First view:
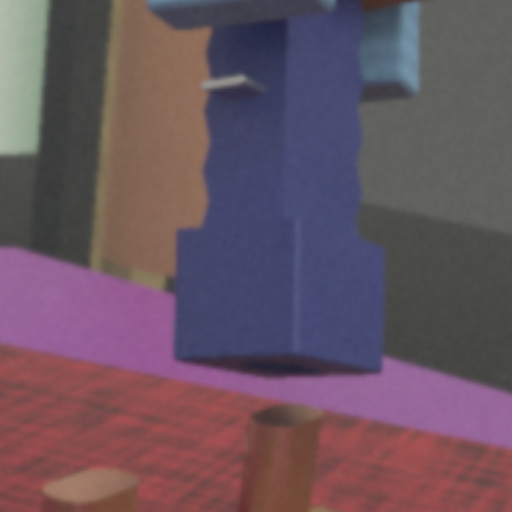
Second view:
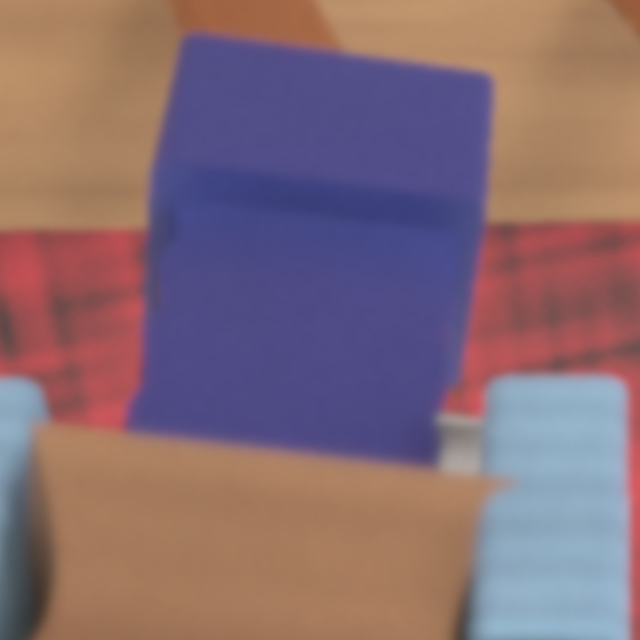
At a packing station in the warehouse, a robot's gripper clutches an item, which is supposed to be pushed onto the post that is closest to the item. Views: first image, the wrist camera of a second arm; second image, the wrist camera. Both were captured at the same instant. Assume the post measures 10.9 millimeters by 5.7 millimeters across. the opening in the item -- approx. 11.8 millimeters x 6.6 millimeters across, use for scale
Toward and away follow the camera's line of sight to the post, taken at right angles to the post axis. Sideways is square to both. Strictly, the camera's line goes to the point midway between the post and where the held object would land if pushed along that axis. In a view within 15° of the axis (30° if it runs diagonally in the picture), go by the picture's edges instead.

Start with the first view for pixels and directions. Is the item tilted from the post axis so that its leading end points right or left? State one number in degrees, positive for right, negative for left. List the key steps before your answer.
Leading end at (280, 367)
30 mm back along its center line: (286, 99)
If it were straight, that would be at (314, 90)
The difference has a component of 28.7 px left
At about 9.3 px/mm, that's 28.7 / 9.3 = 3.1 mm
Its back end leans asin(3.1 / 30) = 6° that way, so its leading end points right
=> +6

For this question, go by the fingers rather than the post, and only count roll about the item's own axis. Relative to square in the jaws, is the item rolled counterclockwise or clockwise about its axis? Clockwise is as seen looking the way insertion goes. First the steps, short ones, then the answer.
Across its leading end, its midline runs from (220, 370) to (343, 365)
Square in the fingers, that would run from (214, 369) to (348, 366)
So it's rolled about 10° clockwise
=> clockwise

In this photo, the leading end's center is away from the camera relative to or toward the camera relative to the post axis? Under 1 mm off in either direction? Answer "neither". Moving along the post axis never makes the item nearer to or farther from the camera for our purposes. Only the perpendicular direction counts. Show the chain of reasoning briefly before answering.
The first view: leading end at (280, 367), post at (286, 414)
The second view: leading end at (330, 145), post at (291, 106)
Let g be the gap along the axis, d the offset away from the first view's camera, and s the offset to the right in the first view
s ≈ -1.4 mm
In the first view it looks 5.0 mm out along the axis: 0.96 g + 0.27 d = 5.0
In the second view it looks 1.3 mm across the axis (right is positive): -1.0 d - 0.03 s = 1.3
Solving: g = 5.6 mm, d = -1.3 mm
=> toward

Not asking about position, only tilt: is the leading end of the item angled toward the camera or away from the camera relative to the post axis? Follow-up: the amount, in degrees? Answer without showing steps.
toward, 20 degrees
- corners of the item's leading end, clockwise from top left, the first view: (168, 360), (296, 355), (386, 374), (266, 378)
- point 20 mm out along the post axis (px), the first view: (309, 237)
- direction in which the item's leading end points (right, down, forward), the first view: [-0.03, 1.00, -0.06]
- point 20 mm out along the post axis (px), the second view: (346, 224)
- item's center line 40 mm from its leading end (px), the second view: (267, 570)
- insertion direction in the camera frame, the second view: [-0.28, -0.46, 0.84]
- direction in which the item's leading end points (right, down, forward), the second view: [0.01, -0.66, 0.75]
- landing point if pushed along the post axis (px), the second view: (315, 114)
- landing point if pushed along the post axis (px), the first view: (274, 416)

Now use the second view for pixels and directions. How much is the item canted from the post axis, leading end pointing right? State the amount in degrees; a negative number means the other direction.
+20
